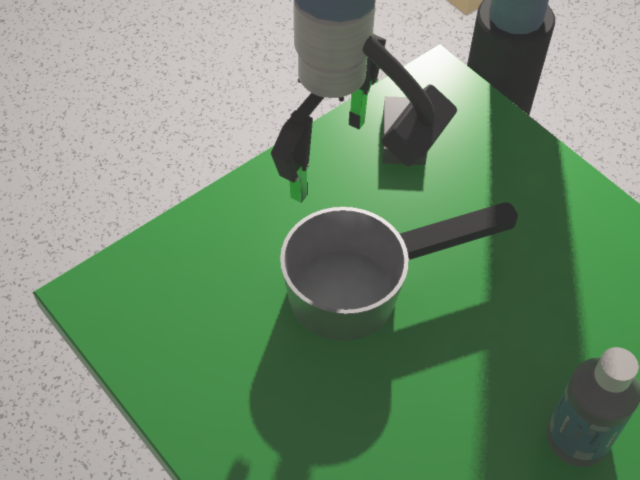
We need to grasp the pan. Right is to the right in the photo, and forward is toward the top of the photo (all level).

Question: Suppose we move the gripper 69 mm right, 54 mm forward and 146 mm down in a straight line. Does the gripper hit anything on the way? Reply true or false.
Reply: true
